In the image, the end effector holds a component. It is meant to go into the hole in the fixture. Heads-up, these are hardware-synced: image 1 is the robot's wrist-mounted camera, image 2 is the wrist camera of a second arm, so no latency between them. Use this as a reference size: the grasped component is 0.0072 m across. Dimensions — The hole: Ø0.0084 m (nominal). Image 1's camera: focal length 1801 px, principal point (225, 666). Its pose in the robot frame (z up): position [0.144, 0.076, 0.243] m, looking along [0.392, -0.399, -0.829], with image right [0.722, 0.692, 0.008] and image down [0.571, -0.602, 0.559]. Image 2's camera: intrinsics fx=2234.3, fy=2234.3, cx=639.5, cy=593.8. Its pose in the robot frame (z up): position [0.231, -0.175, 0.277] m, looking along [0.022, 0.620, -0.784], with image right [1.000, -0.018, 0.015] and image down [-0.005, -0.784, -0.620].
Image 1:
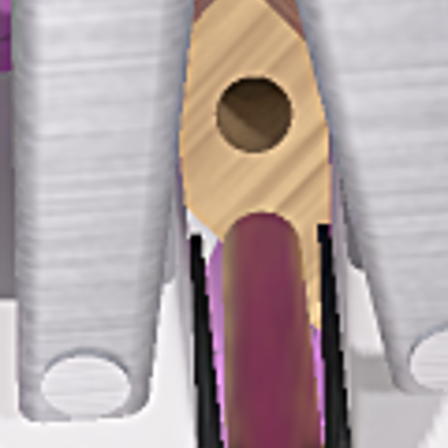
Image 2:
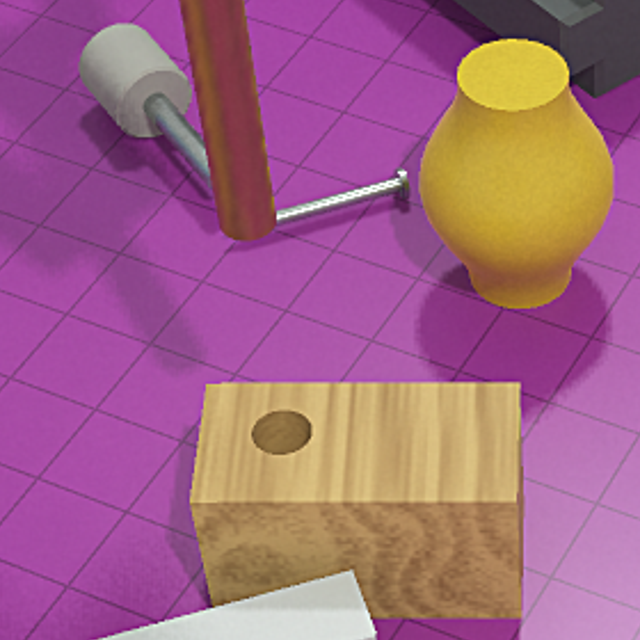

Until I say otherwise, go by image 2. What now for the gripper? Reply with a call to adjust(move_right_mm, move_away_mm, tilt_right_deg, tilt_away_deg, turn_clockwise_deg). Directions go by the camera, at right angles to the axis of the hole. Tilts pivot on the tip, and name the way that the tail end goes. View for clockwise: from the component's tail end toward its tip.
adjust(0.0, 0.3, 0, 0, 0)
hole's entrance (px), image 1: (254, 115)
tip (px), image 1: (261, 249)
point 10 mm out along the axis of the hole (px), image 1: (256, 144)
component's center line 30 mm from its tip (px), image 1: (271, 392)
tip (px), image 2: (247, 221)
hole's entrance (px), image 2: (282, 432)
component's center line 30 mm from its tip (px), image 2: (215, 24)
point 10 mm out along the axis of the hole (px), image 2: (273, 382)
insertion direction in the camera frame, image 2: [-0.01, 0.62, 0.78]
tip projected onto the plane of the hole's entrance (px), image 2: (282, 433)
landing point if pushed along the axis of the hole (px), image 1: (252, 117)
